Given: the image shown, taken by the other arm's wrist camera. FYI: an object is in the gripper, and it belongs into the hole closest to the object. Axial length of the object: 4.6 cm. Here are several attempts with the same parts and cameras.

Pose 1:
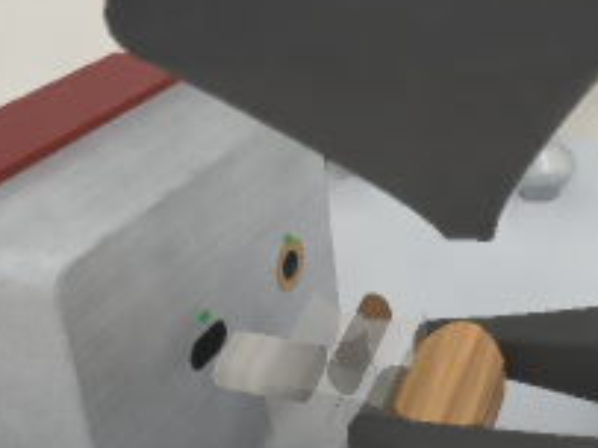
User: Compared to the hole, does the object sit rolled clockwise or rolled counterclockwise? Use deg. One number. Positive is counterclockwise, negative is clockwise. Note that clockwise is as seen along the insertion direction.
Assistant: 13
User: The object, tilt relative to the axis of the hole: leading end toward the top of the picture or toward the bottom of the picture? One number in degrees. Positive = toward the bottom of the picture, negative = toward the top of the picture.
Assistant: 0
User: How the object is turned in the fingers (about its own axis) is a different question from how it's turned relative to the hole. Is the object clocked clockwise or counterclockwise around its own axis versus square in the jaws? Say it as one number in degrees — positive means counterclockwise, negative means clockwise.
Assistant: 13
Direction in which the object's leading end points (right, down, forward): [-0.97, -0.12, 0.20]

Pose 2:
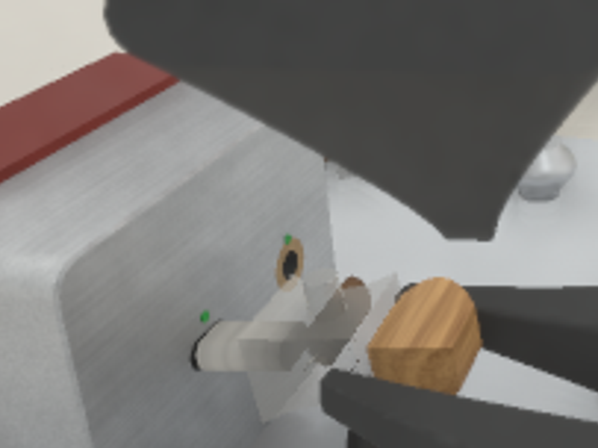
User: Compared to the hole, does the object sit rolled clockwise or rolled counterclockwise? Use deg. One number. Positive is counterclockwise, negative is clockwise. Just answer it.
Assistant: 0
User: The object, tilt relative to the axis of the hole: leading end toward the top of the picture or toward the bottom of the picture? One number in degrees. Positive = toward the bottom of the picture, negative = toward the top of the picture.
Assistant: 8
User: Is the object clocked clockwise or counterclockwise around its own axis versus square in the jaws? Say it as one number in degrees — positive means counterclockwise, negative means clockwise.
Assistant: 1
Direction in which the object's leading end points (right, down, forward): [-0.97, 0.05, 0.26]

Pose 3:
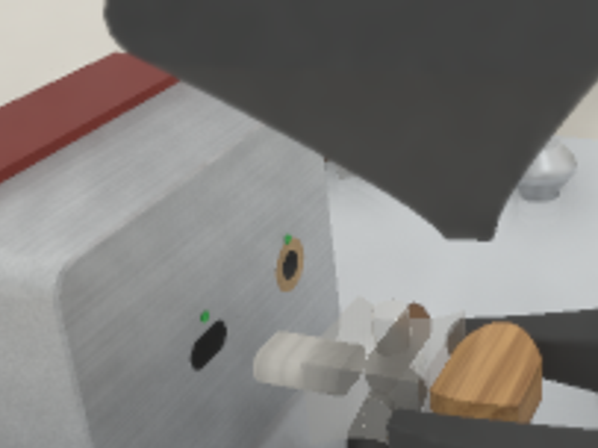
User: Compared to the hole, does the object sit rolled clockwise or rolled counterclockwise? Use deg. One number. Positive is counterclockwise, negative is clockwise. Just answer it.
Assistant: 0
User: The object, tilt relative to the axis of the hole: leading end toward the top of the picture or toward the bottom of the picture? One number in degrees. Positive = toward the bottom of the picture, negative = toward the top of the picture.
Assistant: 0
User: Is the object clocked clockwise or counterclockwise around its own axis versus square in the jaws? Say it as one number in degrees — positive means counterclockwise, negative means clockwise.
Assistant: 0
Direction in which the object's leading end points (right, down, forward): [-0.96, -0.10, 0.27]

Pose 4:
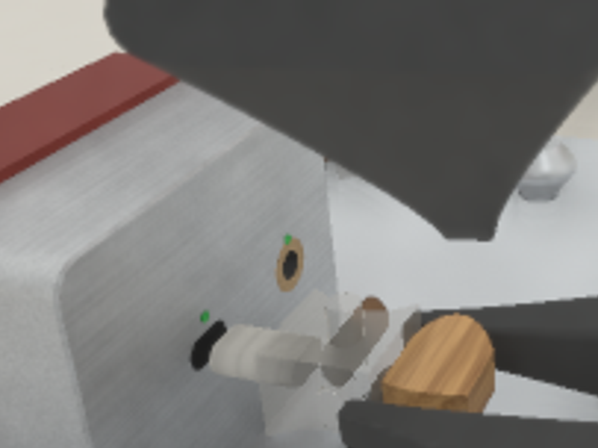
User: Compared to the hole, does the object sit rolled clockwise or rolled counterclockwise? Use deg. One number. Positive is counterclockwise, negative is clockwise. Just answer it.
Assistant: 0
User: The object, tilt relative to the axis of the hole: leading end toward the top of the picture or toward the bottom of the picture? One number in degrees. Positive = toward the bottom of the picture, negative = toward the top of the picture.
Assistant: 0
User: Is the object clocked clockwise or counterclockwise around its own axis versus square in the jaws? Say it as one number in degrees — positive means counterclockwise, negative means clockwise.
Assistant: 0
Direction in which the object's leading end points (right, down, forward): [-0.96, -0.10, 0.26]

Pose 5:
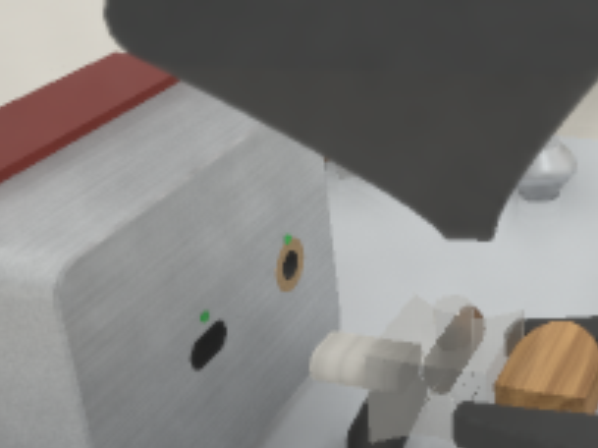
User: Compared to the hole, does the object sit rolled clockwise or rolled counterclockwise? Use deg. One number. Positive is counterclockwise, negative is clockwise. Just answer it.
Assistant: -4
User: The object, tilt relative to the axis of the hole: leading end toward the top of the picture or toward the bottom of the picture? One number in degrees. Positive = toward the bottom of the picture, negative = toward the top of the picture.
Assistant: 1
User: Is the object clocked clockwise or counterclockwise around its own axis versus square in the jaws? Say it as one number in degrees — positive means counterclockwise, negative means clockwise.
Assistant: 0
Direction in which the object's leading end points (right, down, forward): [-0.96, -0.09, 0.25]

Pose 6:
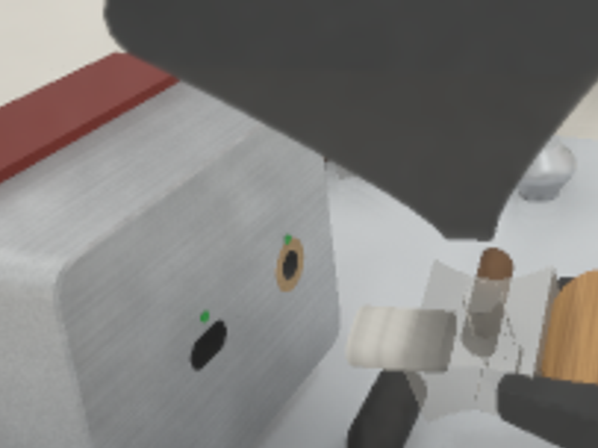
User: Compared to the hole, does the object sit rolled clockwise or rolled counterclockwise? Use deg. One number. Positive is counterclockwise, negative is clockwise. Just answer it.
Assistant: 24
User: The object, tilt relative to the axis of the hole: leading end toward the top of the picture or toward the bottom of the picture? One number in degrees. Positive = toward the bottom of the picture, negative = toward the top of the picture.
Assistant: 5
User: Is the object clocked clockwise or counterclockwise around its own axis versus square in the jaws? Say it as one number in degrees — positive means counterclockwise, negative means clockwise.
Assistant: 24
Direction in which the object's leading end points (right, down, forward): [-0.98, -0.02, 0.21]

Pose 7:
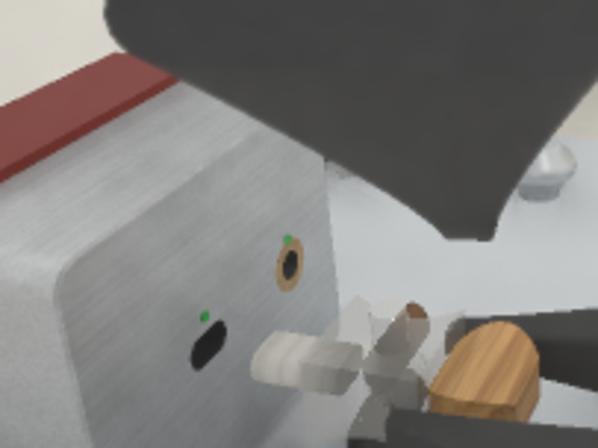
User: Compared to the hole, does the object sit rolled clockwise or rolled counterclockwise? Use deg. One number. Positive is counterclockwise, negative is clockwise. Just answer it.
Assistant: 0
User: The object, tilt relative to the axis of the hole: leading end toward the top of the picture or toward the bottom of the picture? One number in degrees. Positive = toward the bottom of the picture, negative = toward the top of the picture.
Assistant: 0
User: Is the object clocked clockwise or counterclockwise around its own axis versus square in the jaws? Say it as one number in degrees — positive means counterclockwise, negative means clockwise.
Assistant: 0
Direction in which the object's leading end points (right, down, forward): [-0.96, -0.10, 0.27]

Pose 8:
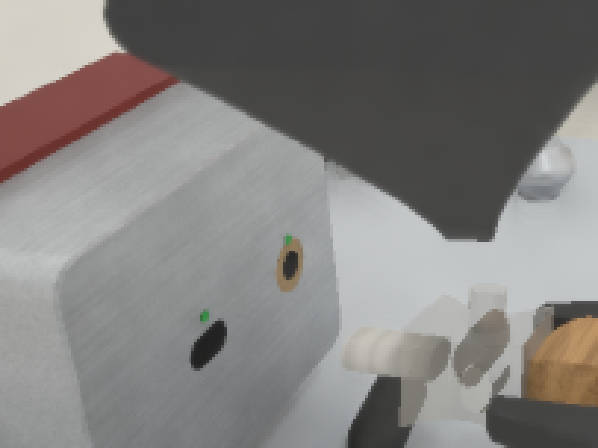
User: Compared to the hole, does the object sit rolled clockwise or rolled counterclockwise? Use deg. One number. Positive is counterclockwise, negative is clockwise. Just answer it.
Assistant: -15
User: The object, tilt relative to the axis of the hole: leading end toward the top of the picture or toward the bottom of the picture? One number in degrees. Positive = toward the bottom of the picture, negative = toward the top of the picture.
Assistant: 2
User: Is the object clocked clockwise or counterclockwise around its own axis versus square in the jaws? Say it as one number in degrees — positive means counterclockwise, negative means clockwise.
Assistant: -15
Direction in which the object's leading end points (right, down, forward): [-0.97, -0.08, 0.23]
